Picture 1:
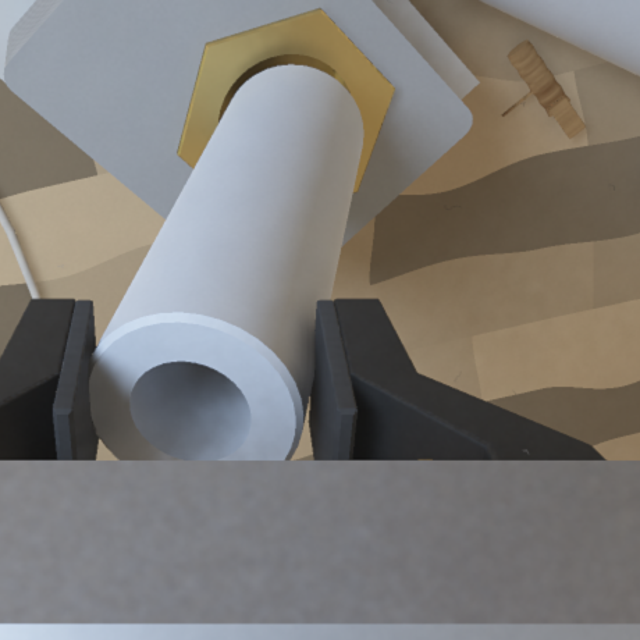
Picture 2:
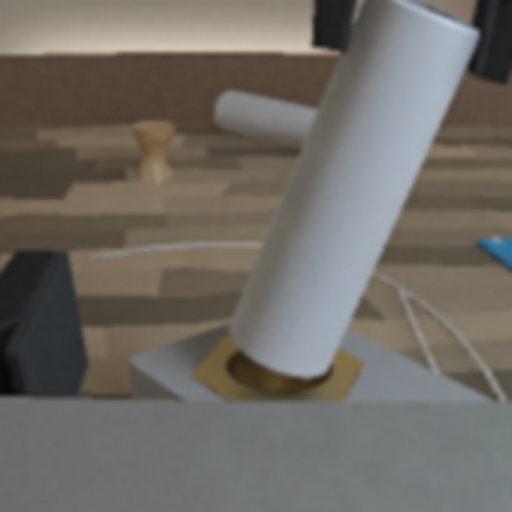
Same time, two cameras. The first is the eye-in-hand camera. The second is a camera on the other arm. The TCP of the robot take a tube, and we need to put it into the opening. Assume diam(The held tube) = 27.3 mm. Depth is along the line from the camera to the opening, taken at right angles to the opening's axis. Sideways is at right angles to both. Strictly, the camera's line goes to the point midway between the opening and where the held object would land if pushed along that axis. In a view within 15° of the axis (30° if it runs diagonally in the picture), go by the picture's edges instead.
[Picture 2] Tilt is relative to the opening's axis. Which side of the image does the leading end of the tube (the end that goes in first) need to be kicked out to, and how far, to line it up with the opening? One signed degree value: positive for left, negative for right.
-19°
